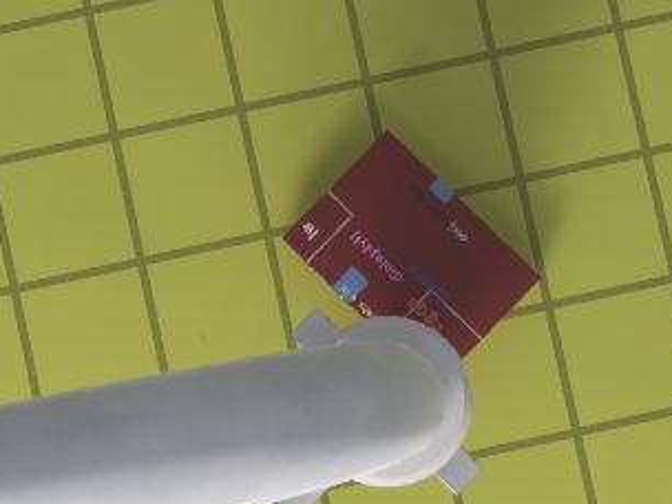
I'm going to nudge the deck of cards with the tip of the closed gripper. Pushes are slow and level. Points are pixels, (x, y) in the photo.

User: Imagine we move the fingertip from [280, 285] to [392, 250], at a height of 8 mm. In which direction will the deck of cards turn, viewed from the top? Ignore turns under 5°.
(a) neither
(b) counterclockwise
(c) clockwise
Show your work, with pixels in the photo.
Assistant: In the photo, it goes mostly right.
The center of mass is at [411, 259].
The push's line passes above the center of mass.
Pushing right, above the center of mass, turns it clockwise.
Answer: c
